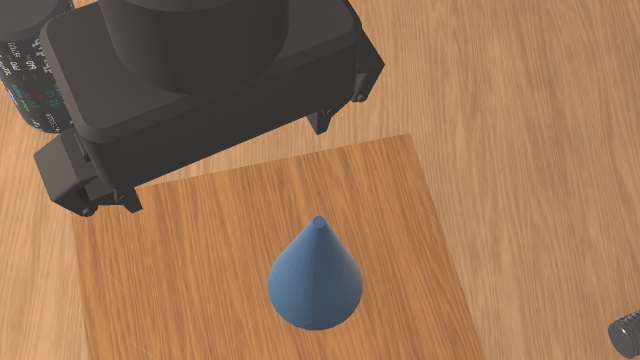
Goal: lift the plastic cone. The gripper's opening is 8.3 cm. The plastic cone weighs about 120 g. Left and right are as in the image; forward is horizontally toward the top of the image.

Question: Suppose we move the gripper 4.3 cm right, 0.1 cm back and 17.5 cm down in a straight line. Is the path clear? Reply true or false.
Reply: false
